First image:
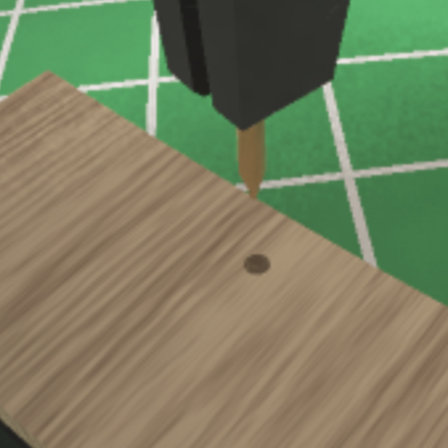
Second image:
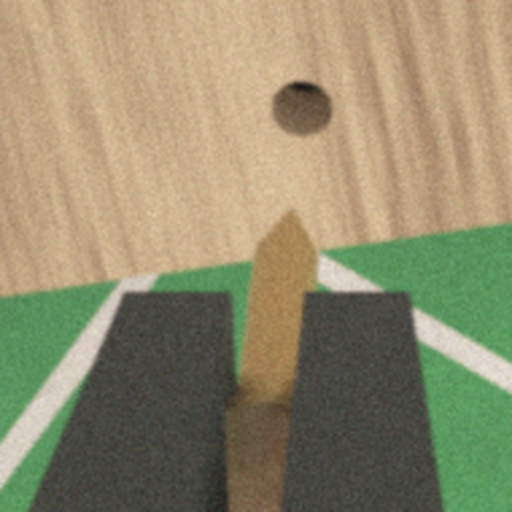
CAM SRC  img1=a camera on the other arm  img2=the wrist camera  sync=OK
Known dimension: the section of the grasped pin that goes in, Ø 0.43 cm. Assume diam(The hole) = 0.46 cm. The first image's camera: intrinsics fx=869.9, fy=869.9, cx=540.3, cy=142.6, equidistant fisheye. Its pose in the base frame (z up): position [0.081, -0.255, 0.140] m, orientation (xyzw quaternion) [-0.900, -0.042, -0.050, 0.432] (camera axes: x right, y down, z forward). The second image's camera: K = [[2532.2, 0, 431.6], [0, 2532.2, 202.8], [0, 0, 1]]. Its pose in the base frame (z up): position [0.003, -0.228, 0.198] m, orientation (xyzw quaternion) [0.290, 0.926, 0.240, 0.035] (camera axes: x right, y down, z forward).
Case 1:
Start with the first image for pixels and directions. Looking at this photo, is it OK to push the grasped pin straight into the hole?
Yes. It's lined up and straight, so push it straight in.
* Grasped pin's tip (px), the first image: [253, 199]
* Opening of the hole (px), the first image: [257, 264]
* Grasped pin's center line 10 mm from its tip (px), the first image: [251, 151]
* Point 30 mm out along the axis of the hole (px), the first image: [250, 128]
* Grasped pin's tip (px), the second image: [291, 212]
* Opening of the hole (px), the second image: [301, 109]
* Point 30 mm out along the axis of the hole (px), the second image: [279, 323]
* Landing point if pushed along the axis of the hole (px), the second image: [301, 109]
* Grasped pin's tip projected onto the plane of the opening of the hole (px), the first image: [257, 264]
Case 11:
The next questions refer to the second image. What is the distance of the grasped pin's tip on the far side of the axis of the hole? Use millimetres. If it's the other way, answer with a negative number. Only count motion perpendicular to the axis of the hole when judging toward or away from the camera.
0.0
